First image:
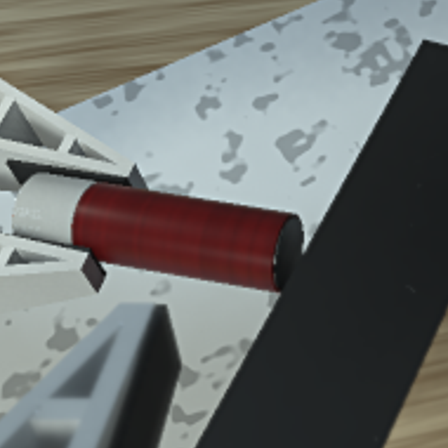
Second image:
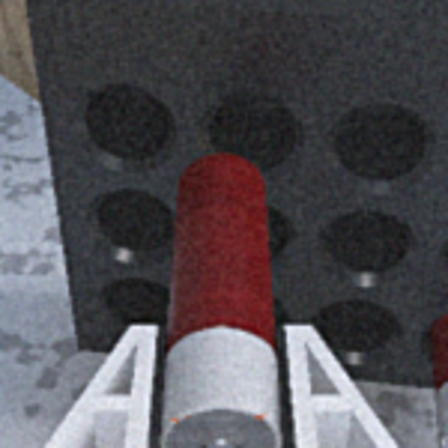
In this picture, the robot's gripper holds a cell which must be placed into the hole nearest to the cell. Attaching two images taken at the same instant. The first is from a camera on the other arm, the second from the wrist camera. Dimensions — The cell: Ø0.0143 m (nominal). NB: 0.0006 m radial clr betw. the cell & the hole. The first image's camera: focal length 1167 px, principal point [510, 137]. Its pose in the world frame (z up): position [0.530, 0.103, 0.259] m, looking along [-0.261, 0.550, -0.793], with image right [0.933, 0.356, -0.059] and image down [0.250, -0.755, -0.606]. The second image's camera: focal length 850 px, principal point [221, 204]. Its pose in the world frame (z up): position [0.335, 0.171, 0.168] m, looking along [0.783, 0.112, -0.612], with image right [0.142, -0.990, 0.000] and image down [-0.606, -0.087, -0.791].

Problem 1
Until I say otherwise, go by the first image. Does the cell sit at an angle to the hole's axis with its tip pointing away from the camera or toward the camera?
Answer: Away

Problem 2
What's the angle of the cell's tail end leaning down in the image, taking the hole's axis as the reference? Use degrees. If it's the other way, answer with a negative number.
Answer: 7

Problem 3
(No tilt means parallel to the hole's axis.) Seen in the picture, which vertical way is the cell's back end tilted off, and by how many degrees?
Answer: Down, 7°

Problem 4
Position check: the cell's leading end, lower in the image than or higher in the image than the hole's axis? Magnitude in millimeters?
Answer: Higher, 2.7 mm

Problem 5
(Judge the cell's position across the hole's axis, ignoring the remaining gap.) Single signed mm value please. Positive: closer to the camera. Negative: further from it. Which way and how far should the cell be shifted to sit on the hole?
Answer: 1.8

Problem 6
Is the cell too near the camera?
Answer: No
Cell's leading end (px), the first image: [289, 253]
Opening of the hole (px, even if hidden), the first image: [353, 289]
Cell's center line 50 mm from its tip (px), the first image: [34, 211]
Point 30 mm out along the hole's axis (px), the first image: [201, 241]
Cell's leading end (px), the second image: [221, 188]
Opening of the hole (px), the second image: [250, 140]
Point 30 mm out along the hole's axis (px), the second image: [227, 251]
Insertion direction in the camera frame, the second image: [0.14, -0.61, 0.78]
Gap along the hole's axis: 14.0 mm
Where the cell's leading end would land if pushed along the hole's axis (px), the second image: [232, 141]
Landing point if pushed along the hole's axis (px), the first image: [361, 276]
